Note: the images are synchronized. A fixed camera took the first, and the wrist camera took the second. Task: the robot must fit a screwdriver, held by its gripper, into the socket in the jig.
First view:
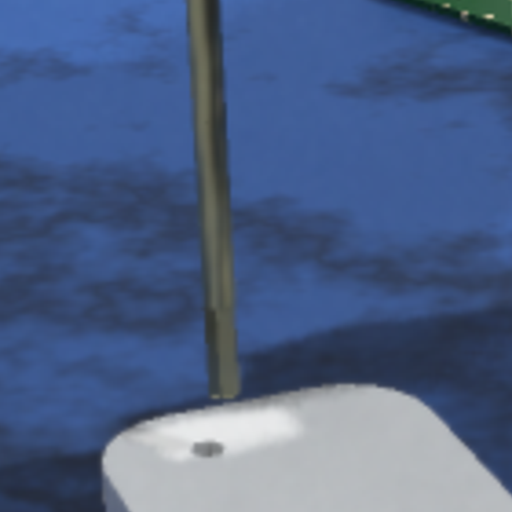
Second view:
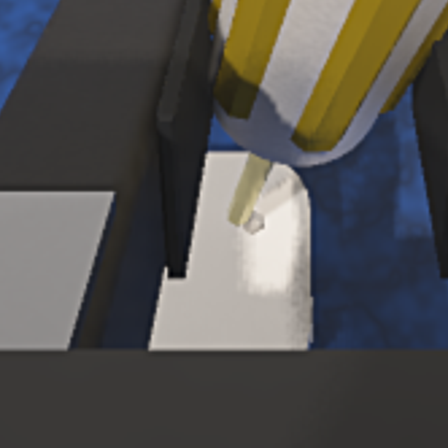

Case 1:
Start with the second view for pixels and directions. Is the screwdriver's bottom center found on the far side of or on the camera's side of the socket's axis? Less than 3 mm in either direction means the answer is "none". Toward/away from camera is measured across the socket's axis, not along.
none
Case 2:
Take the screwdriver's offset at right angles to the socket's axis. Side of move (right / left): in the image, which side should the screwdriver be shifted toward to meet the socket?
Right
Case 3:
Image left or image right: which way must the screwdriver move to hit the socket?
Image right
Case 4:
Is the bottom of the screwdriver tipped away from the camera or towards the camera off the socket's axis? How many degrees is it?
4.7° away
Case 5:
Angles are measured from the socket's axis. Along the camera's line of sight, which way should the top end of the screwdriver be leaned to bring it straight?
Away from the camera
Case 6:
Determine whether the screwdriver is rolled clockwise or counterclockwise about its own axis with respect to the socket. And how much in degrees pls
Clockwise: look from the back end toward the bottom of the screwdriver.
Can't tell exactly from this view: probably between 15.0° clockwise and 14.0° counterclockwise. I'd look again from closer, or from another side.
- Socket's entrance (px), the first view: (207, 448)
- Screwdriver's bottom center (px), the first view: (224, 395)
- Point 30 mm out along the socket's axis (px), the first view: (195, 193)
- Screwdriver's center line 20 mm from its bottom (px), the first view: (214, 211)
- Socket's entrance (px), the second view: (252, 222)
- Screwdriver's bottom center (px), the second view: (237, 215)
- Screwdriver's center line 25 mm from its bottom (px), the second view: (261, 157)
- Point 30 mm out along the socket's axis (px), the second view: (241, 143)
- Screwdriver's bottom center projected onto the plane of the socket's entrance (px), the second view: (240, 231)
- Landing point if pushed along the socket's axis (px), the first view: (226, 453)
